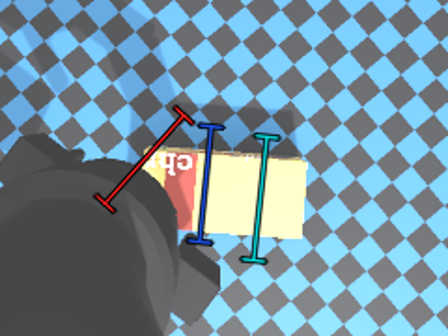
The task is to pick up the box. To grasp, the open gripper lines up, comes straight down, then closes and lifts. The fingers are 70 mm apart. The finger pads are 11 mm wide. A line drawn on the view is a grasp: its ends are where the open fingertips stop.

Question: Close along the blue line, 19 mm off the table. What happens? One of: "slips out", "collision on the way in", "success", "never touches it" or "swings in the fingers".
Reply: success
